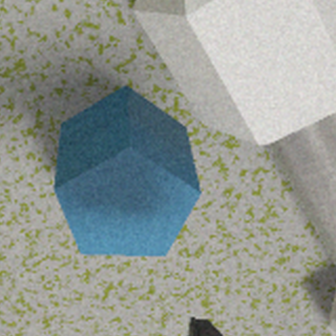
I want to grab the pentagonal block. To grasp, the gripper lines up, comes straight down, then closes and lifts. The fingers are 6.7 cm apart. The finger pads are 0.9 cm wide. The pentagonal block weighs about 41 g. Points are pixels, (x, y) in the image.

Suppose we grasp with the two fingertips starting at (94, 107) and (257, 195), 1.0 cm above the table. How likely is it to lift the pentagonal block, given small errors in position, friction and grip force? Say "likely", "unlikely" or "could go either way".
could go either way
